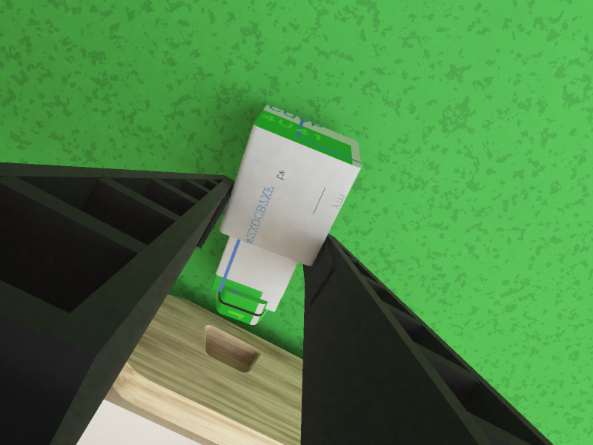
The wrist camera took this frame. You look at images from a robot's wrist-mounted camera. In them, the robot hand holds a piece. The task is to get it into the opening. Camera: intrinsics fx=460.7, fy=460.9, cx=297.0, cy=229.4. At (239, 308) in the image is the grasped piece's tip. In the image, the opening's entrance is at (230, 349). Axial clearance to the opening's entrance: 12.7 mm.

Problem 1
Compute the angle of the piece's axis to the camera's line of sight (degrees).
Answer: 52°

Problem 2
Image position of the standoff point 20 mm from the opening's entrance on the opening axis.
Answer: (258, 307)

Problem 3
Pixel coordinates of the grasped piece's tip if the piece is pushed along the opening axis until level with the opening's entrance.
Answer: (222, 334)

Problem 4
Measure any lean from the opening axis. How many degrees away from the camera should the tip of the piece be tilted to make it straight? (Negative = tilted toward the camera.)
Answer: -5°

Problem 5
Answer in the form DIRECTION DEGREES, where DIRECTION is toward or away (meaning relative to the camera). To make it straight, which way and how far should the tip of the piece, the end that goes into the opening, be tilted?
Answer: toward 5

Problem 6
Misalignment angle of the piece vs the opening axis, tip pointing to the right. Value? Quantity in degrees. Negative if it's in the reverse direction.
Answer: 8

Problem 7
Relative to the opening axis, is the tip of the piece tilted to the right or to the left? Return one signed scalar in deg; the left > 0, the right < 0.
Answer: -8

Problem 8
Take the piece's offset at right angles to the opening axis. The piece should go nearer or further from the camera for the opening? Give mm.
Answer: Nearer, 5.2 mm.

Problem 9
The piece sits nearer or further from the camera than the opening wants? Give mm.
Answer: Further, 5.2 mm.

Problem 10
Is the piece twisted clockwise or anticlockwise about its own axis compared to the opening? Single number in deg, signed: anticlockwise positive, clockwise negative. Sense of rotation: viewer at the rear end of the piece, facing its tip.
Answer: 0
